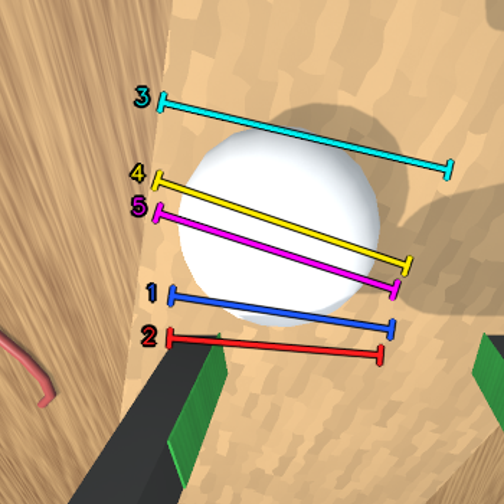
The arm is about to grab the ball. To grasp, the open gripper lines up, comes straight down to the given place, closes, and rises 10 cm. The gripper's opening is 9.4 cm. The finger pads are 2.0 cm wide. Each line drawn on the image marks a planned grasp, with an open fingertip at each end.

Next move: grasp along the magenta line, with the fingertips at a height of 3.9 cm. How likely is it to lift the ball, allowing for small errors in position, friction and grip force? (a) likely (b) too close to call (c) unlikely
a
